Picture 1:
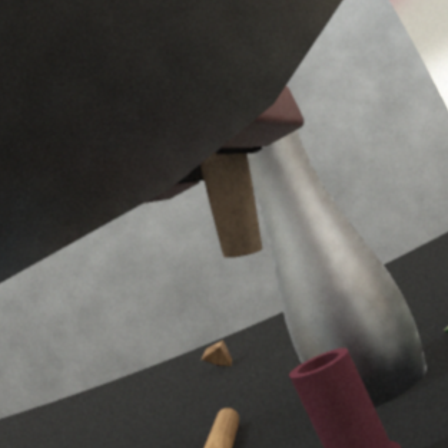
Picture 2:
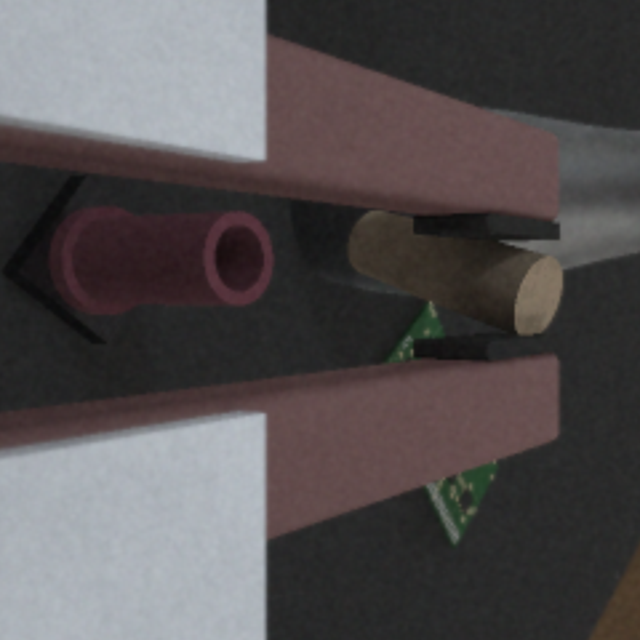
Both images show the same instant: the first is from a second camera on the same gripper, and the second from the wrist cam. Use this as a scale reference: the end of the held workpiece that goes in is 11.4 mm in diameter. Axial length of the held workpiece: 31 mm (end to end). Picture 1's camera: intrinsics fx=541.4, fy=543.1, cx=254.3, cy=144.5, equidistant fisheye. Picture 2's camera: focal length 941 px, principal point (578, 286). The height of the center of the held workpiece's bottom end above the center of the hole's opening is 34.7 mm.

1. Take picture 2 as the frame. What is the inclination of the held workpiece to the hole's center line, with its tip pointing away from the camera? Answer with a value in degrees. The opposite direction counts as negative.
+5
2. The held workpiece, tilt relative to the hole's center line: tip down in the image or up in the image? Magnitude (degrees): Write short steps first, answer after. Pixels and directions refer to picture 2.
Tip at (371, 241)
30 mm back along its center line: (533, 296)
If it were straight, that would be at (547, 237)
The difference has a component of 58.0 px down in the image
At about 7.16 px/mm, that's 58.0 / 7.16 = 8.1 mm
Its rear end leans asin(8.1 / 30) = 16° that way, so its tip points up in the image
Answer: up, 16°
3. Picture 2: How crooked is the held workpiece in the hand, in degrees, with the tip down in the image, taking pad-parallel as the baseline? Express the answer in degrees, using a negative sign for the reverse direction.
-16
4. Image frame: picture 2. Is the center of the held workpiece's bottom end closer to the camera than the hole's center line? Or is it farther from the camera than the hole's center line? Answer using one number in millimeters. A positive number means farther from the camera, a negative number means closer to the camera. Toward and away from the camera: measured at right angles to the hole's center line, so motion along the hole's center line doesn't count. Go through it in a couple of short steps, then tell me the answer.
Picture 2: tip at (371, 241), hole at (240, 258)
Picture 1: tip at (242, 252), hole at (318, 362)
Let g be the gap along the axis, d the offset away from picture 2's camera, and s the offset downward in picture 2
s ≈ -2.3 mm
In picture 2 it looks 19.0 mm out along the axis: 0.72 g + 0.69 d + 0.01 s = 19.0
In picture 1 it looks 32.1 mm out along the axis: 0.97 g + 0.21 d - 0.09 s = 32.1
Solving: g = 34.8 mm, d = -8.7 mm
Answer: -8.7
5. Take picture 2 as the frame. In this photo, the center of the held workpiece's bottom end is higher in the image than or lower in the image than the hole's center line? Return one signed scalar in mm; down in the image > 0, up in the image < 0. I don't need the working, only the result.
-2.3
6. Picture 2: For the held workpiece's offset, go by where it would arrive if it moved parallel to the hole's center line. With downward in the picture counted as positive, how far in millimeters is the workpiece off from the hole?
-2.3 mm
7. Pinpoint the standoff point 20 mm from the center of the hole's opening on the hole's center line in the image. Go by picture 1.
(286, 294)
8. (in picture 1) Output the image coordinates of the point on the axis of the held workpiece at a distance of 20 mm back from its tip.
(226, 172)
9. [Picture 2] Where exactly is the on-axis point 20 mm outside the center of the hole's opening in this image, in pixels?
(331, 257)
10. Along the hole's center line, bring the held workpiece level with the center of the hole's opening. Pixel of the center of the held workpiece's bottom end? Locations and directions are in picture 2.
(200, 245)
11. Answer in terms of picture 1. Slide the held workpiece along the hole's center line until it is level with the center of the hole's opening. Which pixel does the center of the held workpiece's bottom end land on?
(300, 377)
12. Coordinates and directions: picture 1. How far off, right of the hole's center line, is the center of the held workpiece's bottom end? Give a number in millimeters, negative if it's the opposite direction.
-5.6
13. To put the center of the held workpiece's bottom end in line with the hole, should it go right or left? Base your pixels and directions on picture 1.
right
